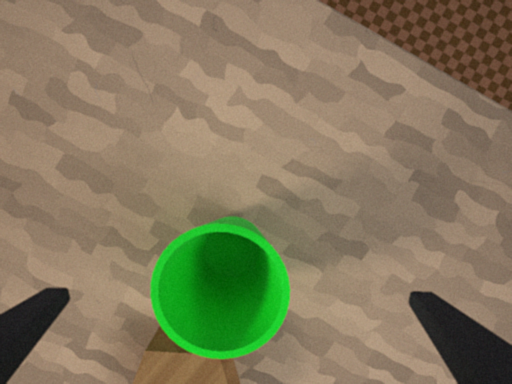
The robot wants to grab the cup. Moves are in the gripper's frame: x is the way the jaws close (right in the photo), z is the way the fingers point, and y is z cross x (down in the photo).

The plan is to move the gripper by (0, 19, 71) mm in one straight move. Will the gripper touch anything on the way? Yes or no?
No

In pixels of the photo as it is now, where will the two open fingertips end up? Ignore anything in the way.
(148, 237) and (343, 239)

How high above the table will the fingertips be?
34 mm
